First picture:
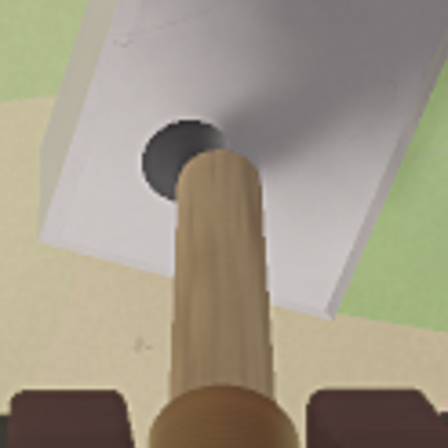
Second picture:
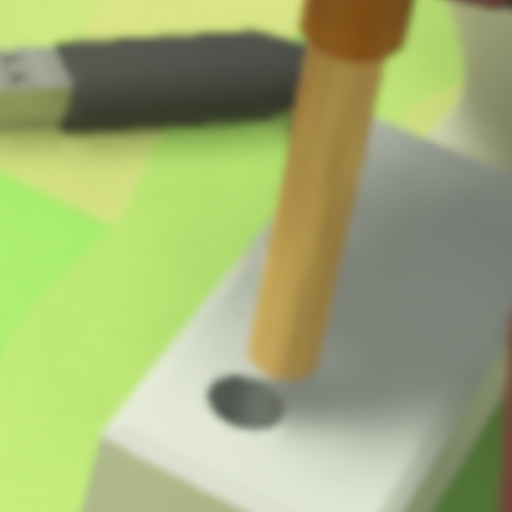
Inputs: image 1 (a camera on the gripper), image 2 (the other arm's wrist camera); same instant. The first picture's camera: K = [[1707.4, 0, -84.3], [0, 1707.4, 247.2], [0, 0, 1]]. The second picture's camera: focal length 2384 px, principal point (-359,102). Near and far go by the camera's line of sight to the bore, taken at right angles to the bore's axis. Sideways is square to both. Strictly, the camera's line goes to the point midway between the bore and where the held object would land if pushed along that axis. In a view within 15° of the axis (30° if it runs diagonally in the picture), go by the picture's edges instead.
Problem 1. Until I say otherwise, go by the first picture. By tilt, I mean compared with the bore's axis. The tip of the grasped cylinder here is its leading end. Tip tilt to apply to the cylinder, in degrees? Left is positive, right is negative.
+4°
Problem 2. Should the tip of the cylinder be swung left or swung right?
It should be swung left.
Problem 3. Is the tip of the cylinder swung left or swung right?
It's swung right.
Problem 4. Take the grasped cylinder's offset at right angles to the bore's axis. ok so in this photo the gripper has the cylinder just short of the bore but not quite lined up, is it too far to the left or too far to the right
too far to the right
